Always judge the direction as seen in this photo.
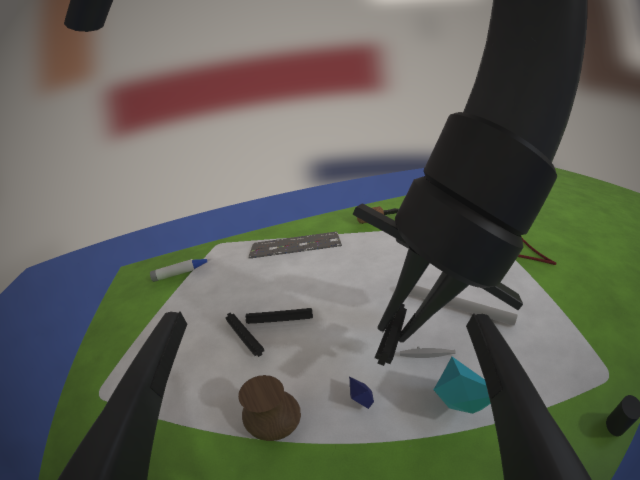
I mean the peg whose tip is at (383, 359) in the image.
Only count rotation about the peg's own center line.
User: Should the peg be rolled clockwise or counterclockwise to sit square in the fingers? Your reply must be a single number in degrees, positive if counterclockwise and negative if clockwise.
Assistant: -10

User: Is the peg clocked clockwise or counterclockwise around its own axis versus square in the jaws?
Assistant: Counterclockwise
